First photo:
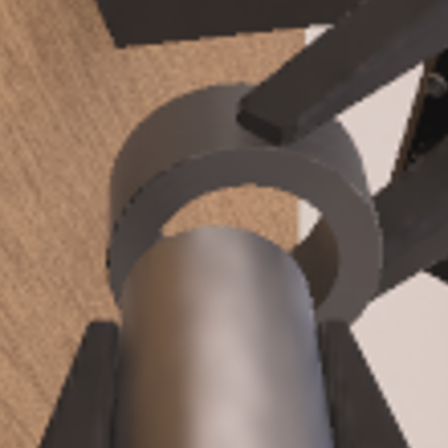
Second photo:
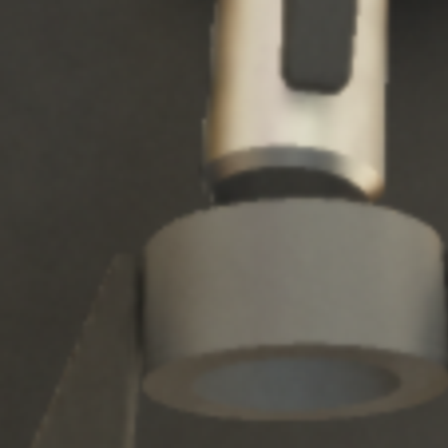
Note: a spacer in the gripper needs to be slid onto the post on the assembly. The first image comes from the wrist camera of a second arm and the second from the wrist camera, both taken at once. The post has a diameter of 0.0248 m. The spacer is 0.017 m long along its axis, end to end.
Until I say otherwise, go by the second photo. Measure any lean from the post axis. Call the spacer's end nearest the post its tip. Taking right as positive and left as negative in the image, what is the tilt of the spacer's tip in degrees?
-4.4°
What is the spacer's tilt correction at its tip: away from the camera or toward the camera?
The tip needs 2.3° away from the camera.
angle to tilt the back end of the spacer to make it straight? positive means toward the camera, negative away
+2.3°
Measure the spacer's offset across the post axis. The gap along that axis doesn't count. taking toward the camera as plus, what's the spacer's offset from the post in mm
+4.4 mm
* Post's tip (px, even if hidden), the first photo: (215, 300)
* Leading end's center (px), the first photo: (245, 265)
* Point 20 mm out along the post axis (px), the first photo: (211, 224)
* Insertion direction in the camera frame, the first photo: [0.00, 0.42, -0.91]
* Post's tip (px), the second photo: (290, 198)
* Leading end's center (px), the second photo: (292, 251)
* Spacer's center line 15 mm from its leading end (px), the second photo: (295, 366)
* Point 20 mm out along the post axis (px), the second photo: (283, 342)
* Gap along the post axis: 9.3 mm
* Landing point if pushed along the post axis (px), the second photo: (295, 185)
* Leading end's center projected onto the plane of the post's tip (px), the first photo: (248, 302)
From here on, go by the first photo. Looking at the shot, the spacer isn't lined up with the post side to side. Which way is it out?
Right
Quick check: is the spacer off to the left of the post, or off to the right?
It's off to the right.
